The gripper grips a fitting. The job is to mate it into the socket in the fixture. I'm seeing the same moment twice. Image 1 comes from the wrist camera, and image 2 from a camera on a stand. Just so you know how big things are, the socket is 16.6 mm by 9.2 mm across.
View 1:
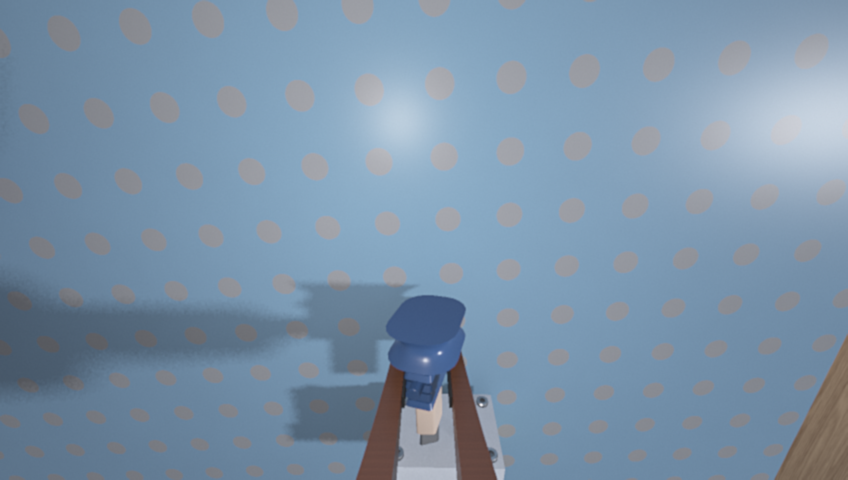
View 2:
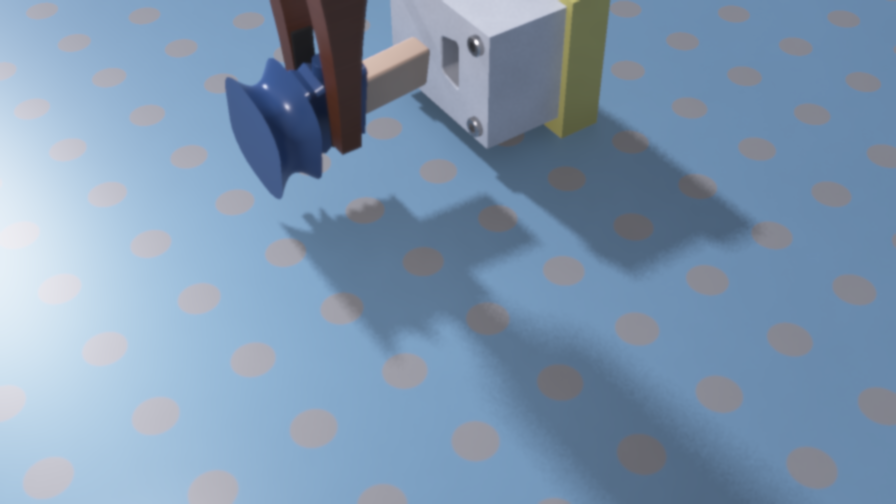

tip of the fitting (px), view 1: (430, 422)
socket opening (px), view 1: (429, 428)
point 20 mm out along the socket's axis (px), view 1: (429, 399)
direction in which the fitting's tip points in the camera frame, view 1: [0.02, 0.95, 0.31]
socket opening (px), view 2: (449, 60)
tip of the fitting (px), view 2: (420, 58)
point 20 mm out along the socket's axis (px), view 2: (394, 82)
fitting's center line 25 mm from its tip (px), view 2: (350, 92)
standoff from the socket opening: 10.4 mm
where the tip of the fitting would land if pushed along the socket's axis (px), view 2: (448, 47)
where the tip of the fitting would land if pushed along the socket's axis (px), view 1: (430, 437)
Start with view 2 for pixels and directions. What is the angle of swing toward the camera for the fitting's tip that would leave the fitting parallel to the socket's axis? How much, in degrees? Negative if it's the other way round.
-1
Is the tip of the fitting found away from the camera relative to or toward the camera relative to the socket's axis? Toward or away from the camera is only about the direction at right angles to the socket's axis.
toward
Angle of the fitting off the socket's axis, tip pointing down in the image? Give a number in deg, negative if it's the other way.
-4
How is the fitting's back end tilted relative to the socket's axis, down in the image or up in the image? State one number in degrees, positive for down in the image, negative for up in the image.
4
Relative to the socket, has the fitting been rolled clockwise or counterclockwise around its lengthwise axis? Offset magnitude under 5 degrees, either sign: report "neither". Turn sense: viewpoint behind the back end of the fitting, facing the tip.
clockwise
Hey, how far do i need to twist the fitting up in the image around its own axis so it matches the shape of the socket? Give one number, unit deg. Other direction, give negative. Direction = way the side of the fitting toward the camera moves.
16
